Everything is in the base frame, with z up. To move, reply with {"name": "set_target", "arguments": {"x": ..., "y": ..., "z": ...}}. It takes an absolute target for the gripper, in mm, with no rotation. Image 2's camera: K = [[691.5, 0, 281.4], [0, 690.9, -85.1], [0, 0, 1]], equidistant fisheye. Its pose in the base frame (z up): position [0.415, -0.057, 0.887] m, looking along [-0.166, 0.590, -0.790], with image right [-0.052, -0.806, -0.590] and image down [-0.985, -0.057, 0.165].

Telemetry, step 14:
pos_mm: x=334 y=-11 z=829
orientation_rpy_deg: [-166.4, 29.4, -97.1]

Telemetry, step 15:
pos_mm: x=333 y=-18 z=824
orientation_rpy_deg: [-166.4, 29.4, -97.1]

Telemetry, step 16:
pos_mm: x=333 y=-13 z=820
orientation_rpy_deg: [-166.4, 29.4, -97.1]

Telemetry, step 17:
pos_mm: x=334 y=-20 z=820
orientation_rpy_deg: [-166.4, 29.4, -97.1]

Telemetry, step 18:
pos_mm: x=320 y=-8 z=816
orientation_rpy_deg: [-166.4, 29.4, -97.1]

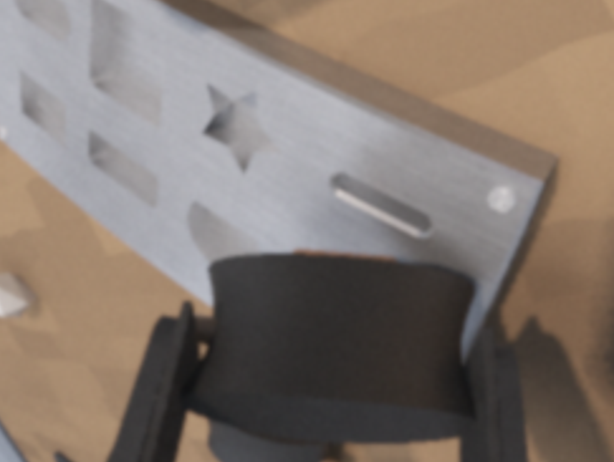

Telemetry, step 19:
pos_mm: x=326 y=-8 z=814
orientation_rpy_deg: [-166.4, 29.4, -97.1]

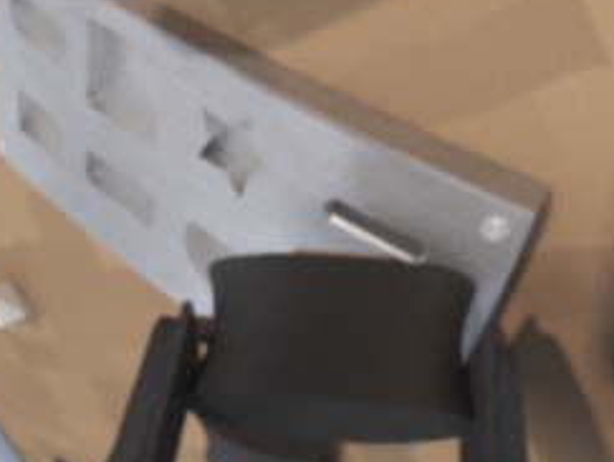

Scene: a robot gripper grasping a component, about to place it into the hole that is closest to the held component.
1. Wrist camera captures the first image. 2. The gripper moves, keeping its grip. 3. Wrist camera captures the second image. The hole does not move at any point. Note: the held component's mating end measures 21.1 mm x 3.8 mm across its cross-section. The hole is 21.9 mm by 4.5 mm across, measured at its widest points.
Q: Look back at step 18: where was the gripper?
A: x=320 y=-8 z=816
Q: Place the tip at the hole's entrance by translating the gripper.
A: {"name": "set_target", "arguments": {"x": 329, "y": -10, "z": 807}}
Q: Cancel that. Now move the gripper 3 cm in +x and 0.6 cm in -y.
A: {"name": "set_target", "arguments": {"x": 356, "y": -14, "z": 814}}
